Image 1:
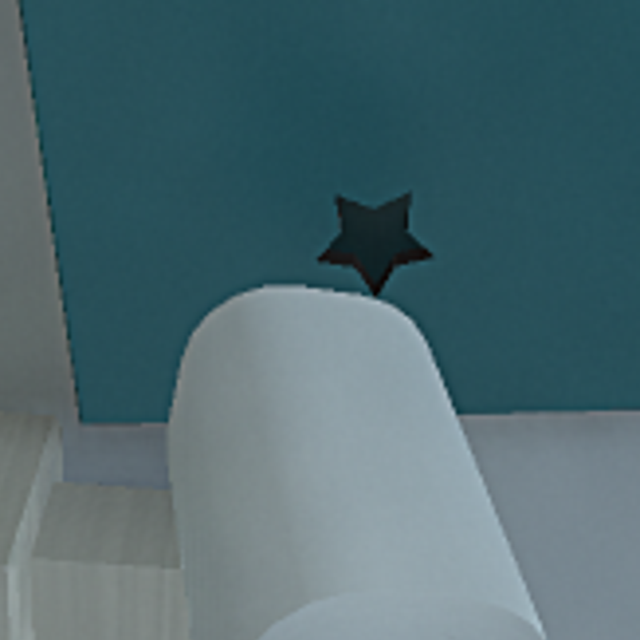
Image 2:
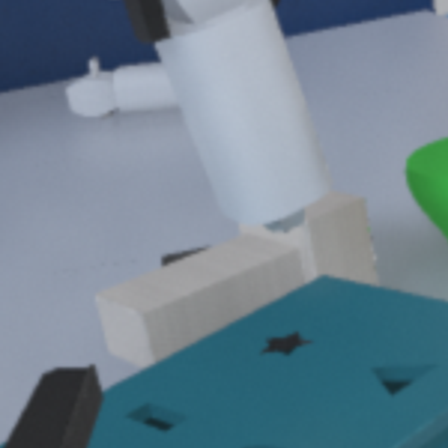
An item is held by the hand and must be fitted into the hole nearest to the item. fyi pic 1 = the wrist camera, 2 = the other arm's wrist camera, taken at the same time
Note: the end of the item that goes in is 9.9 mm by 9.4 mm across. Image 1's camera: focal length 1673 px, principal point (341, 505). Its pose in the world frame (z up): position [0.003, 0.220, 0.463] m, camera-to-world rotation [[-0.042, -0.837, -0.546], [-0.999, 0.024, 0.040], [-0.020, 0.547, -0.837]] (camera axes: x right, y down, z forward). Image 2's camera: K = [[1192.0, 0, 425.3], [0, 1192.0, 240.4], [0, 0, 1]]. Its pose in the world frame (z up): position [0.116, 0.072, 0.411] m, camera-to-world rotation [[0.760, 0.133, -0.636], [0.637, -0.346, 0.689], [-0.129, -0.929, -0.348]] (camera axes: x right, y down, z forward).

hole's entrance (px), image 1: (374, 241)
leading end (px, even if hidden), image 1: (287, 368)
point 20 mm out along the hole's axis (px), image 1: (373, 331)
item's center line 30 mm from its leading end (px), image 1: (339, 566)
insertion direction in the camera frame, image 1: [0.02, -0.55, 0.84]
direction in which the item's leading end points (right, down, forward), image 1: [-0.16, -0.57, 0.81]
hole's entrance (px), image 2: (285, 344)
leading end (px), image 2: (288, 226)
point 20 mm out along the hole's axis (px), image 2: (269, 259)
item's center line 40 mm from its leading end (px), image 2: (224, 53)
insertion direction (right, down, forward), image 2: [0.13, 0.93, 0.35]
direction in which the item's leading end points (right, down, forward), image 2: [0.27, 0.86, 0.44]
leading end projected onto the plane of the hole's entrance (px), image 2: (306, 328)
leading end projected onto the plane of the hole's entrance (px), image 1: (298, 254)

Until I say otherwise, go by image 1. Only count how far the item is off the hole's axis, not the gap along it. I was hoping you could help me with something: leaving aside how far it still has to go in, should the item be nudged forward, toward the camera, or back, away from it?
forward

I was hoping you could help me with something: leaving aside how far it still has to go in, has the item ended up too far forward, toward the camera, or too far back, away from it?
back

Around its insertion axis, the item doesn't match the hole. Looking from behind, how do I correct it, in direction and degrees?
Counter-clockwise by 15.9°

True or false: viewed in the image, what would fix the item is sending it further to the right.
True

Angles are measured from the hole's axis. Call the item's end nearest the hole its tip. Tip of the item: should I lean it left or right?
Right.

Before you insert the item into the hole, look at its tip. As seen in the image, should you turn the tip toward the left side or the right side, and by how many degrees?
The right side, 10.4 degrees

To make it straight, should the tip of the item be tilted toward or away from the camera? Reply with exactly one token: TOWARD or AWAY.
AWAY
